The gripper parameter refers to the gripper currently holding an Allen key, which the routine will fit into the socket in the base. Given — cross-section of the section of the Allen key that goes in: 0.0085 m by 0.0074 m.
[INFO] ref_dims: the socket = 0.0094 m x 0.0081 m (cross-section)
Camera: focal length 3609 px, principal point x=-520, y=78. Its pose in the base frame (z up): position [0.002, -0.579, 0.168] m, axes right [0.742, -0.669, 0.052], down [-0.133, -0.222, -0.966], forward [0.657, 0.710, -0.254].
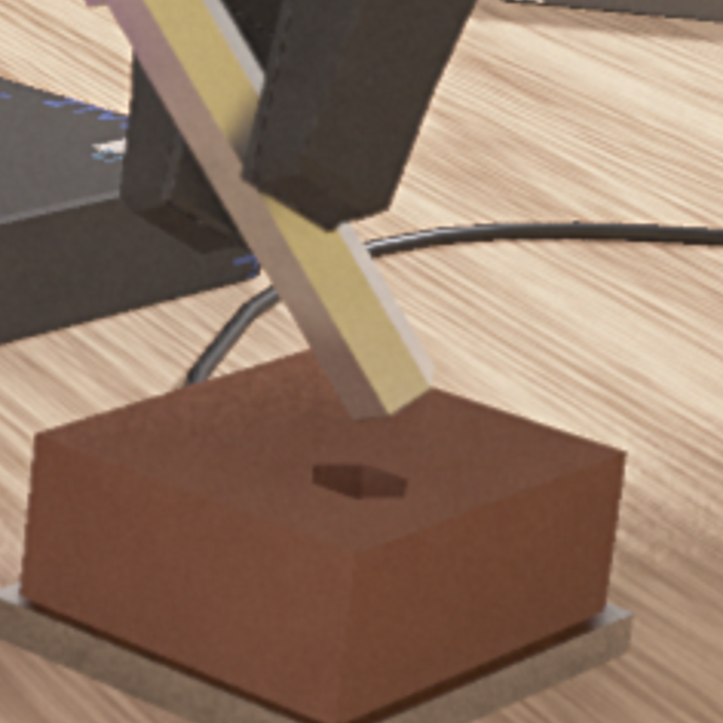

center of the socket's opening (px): x=358, y=480
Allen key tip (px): x=396, y=397
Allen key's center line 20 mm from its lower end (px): x=282, y=204
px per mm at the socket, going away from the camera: 3.9
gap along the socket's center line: 8.7 mm
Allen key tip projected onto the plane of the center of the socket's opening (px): x=385, y=492
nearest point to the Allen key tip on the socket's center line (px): x=370, y=386
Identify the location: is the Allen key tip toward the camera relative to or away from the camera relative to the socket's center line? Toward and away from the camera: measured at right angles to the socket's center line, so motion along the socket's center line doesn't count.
toward
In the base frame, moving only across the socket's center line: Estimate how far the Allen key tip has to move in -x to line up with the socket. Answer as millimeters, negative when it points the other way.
-0.5
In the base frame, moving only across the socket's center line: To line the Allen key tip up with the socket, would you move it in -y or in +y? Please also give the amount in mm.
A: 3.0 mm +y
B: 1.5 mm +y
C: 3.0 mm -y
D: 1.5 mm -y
A
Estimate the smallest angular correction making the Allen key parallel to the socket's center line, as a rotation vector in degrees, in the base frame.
[26, 23, 0]
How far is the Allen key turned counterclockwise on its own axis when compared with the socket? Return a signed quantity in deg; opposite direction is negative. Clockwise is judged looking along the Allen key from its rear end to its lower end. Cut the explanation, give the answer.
-2
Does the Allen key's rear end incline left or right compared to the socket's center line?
left
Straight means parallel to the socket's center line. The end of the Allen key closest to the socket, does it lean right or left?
It leans right.
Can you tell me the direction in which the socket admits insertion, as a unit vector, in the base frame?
[0.00, 0.00, -1.00]
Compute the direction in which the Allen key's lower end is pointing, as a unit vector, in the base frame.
[0.37, -0.43, -0.82]
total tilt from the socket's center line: 35°
